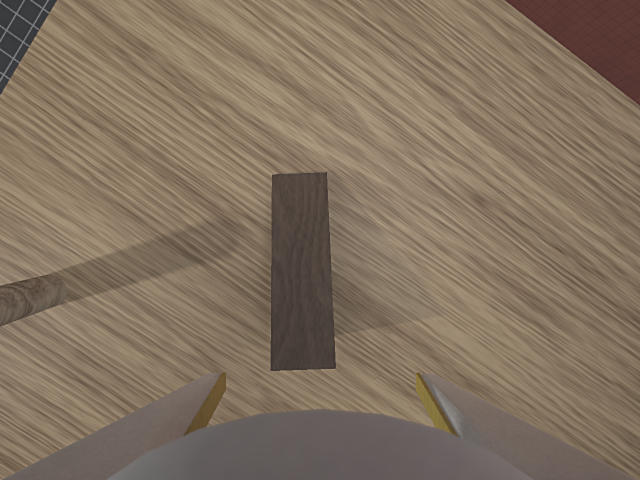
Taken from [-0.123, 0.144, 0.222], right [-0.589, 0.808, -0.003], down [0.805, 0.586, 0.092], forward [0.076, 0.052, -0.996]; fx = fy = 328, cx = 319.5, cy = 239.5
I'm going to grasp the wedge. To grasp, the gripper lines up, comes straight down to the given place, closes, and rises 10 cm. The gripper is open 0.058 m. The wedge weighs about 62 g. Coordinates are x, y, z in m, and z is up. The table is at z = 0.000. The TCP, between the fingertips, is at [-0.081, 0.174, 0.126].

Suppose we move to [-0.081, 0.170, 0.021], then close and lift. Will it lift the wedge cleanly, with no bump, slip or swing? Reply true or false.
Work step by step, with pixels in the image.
Open fingertips: [269, 289] and [362, 289]
Their height above the table: 0.021 m
Way in: clear.
The fingers overlap it by 0.013 m from their tips.
Width at the pads: 0.036 m
Once gripped, the pads press on it head-on.
Weight: about 62 g
Center of mass: [303, 286], 0.001 m horizontally from the middle of where it's gripped
The pads can hold that.
Answer: true

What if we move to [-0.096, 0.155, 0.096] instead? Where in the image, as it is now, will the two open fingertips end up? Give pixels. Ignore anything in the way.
[228, 283] and [376, 283]

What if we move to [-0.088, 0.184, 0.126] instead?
[266, 382] and [455, 382]

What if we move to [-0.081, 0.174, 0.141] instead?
[209, 410] and [431, 410]

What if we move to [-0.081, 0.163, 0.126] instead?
[195, 359] and [385, 359]
